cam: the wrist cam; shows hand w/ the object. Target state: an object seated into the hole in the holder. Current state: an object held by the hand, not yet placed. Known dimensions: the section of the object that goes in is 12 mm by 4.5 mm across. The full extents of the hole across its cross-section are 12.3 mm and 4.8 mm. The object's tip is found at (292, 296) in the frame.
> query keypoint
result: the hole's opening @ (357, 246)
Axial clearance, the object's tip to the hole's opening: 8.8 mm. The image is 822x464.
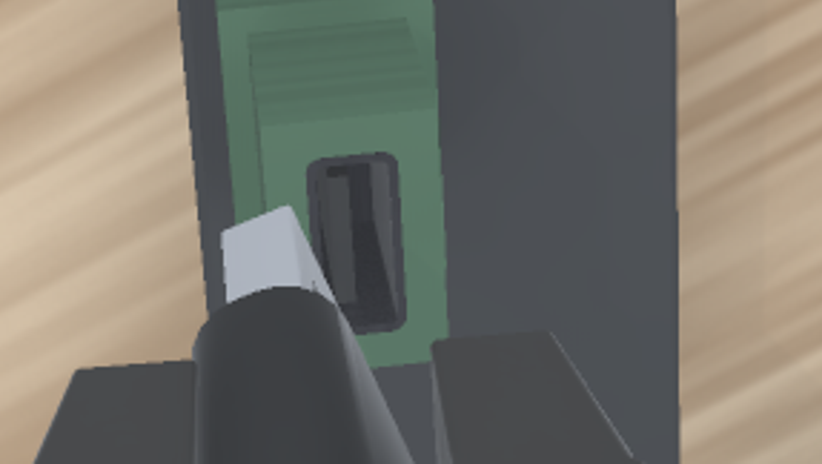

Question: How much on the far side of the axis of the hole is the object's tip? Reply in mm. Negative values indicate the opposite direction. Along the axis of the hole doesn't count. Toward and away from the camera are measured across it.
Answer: -3
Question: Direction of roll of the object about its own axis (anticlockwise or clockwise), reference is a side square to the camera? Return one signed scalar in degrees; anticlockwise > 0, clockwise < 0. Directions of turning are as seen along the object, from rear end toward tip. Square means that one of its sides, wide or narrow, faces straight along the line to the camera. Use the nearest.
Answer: 15
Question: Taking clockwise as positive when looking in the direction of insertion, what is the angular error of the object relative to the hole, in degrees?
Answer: -18°
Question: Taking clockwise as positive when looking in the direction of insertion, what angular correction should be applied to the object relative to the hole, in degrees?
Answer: 18°
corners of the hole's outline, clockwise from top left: (315, 167), (387, 160), (397, 321), (327, 329)
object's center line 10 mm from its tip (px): (308, 405)
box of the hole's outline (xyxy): [315, 160, 397, 329]
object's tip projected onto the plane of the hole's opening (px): (281, 214)
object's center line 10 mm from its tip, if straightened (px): (308, 407)
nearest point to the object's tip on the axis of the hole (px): (374, 329)
